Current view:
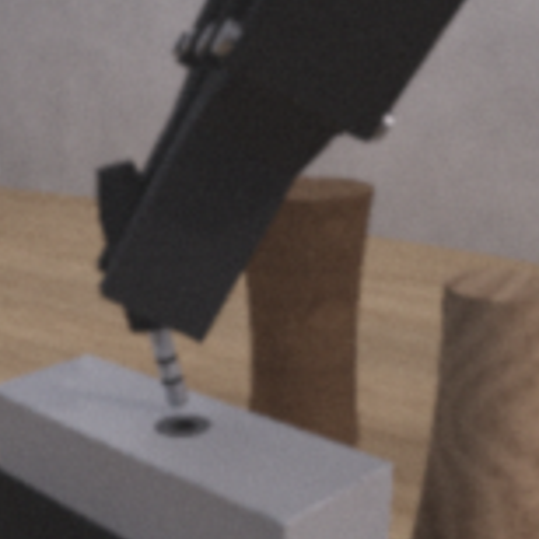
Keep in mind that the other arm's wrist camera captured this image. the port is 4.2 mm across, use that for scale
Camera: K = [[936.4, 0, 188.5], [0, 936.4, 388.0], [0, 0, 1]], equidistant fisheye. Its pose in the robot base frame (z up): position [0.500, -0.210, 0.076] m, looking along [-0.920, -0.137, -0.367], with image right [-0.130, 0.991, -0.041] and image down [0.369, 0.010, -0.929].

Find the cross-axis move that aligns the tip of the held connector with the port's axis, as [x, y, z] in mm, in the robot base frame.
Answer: [4.8, 1.1, 0.0]
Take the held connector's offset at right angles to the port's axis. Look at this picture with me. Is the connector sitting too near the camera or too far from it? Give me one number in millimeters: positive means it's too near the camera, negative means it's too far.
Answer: -4.9 mm
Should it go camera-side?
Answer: Yes.
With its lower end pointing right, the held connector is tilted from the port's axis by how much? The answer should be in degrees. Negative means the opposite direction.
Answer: 11.5
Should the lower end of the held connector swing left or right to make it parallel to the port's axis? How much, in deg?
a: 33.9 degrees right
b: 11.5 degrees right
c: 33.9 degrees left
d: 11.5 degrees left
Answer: d
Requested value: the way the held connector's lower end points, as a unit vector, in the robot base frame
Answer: [-0.03, 0.20, -0.98]
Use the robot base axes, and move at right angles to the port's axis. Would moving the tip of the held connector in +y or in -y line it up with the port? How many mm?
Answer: +y, 1.1 mm
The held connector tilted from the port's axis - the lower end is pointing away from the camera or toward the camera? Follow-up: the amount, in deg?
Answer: 0.0 degrees
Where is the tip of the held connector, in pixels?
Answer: (179, 405)
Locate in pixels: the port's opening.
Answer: (182, 425)
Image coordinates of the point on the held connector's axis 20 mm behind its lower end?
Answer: (146, 285)
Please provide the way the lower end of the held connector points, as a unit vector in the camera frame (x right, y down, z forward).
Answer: [0.24, 0.90, 0.36]
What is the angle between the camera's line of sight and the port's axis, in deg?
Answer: 66.2 degrees
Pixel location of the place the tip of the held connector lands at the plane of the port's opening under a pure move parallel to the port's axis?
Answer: (179, 413)
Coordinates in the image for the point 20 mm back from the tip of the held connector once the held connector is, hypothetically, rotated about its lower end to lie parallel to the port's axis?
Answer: (173, 281)
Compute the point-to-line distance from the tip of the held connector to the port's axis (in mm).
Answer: 4.9 mm
